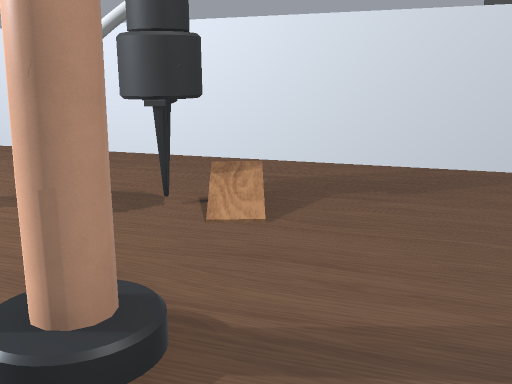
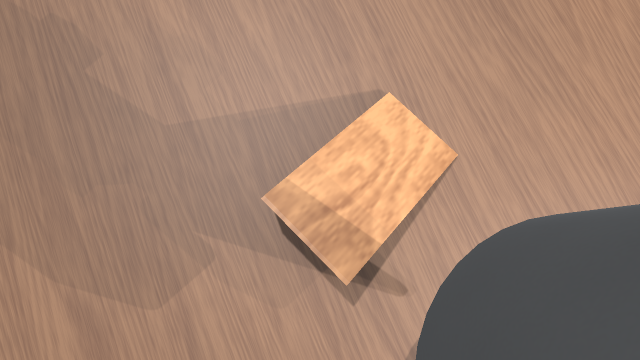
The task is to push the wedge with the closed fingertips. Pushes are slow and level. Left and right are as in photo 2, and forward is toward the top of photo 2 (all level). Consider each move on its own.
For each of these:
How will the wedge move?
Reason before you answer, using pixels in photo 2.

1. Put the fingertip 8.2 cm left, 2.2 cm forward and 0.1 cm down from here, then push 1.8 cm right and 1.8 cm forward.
Center of mass: (351, 195)
Path: (282, 264) to (315, 231)
The line of the push goes through the center of mass.
That leaves almost no lever to turn it.
Answer: It slides along with almost no turn.

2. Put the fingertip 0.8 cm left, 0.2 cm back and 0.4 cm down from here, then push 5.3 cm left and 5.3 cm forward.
Center of mass: (351, 195)
Path: (422, 312) to (320, 212)
Looking along the push, its line passes 1.7 cm left of the center of mass.
Pushing on the left turns it clockwise.
Answer: It slides, and turns clockwise by about 20° (seen from above).

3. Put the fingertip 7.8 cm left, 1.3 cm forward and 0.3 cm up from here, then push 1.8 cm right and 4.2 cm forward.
Center of mass: (351, 195)
Path: (288, 283) to (322, 202)
Looking along the push, its line passes 1.2 cm left of the center of mass.
Pushing on the left turns it clockwise.
Answer: It slides, and turns clockwise by about 10° (seen from above).

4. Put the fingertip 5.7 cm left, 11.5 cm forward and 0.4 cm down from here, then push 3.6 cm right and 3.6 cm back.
Center of mass: (351, 195)
Path: (328, 100) to (391, 160)
Looking along the push, its line passes 3.2 cm left of the center of mass.
Pushing on the left turns it clockwise.
Answer: It slides, and turns clockwise by about 30° (seen from above).
